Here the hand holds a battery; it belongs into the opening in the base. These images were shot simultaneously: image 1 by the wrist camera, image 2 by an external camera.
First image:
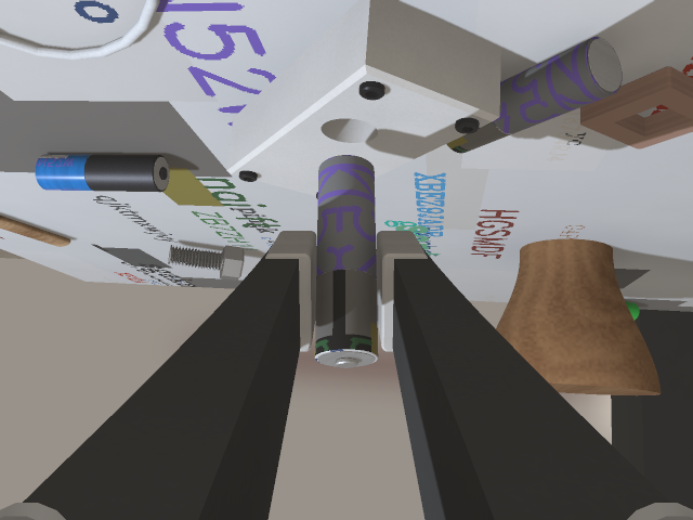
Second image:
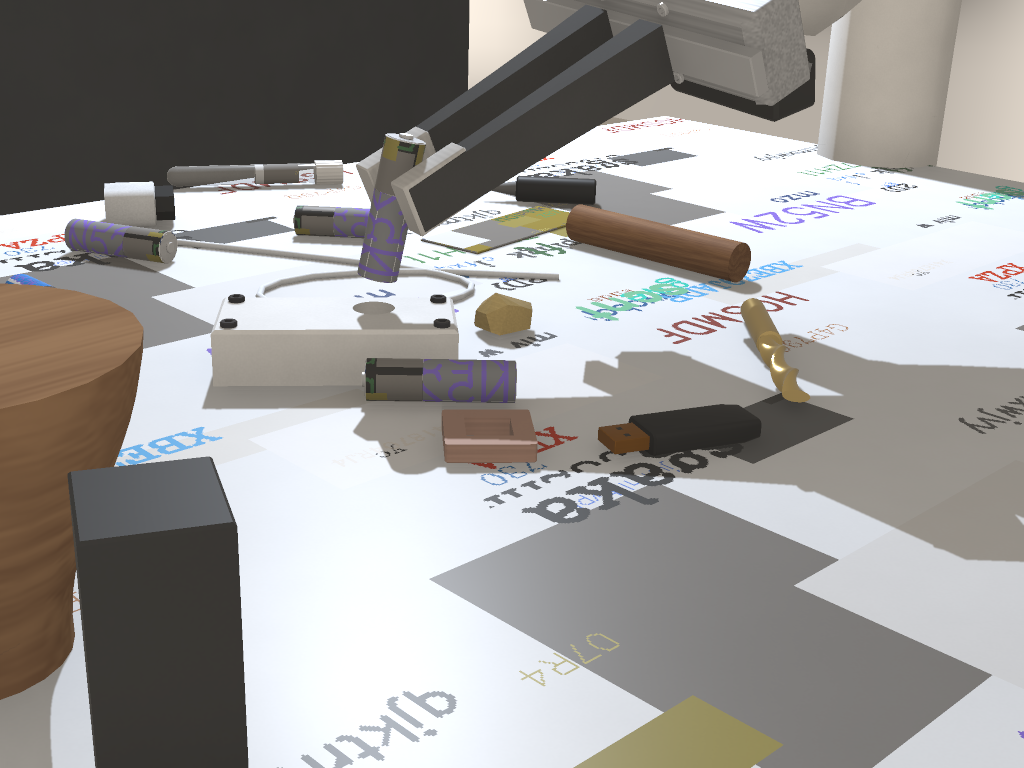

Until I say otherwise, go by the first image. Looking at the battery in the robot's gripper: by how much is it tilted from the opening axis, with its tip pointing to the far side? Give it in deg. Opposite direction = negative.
11
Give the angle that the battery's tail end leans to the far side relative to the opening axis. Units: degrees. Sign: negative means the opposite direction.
-11
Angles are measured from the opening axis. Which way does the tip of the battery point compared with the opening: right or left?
Left
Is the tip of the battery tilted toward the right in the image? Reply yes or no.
no
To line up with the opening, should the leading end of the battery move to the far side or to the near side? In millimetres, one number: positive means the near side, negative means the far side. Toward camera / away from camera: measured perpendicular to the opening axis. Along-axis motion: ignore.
-1.4
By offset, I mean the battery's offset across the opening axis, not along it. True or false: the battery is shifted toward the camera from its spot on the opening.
True
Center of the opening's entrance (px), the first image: [349, 131]
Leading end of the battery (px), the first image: [346, 169]
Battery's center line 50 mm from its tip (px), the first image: [346, 359]
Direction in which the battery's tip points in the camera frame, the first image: [0.00, -0.91, 0.41]
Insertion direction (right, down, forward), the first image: [0.07, -0.97, 0.23]
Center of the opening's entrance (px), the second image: [373, 307]
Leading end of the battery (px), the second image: [377, 277]
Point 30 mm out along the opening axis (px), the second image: [373, 225]
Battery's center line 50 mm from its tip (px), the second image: [405, 138]
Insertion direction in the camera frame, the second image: [-0.03, 0.93, 0.36]
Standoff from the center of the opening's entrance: 11.2 mm
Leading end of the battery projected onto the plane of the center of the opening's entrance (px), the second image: [377, 307]
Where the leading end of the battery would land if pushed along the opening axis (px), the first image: [349, 129]
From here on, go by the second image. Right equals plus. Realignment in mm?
-1.2 mm
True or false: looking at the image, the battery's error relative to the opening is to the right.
True
